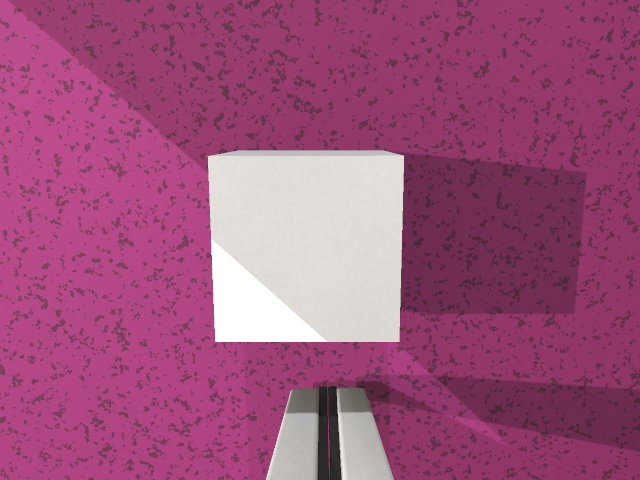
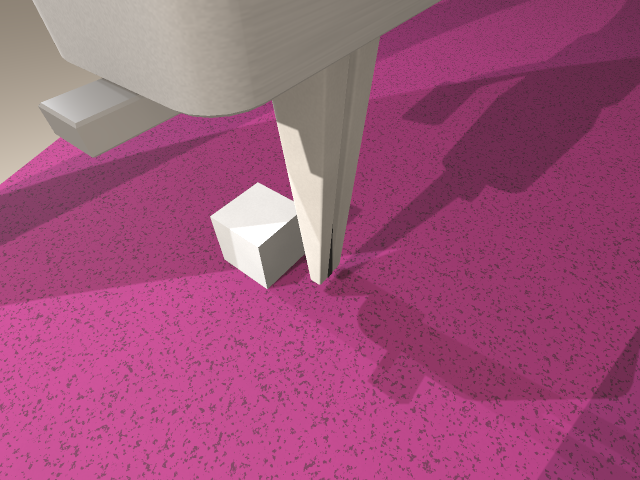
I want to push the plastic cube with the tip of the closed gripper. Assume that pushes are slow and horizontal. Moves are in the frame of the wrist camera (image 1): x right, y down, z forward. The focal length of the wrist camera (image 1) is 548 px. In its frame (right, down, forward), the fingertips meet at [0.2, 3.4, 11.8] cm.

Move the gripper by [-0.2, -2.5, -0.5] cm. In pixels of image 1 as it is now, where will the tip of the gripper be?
[318, 286]

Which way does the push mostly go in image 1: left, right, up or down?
up

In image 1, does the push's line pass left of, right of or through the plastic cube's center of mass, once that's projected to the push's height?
Through it

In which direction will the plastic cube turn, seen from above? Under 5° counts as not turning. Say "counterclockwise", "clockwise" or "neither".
neither
